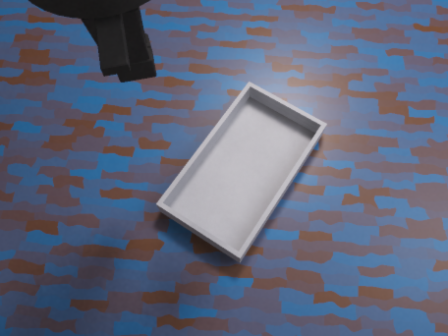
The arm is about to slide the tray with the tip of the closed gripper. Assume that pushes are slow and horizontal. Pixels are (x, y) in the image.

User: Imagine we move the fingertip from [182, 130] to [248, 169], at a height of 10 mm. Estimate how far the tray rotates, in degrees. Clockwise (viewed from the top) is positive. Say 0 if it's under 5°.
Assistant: 0
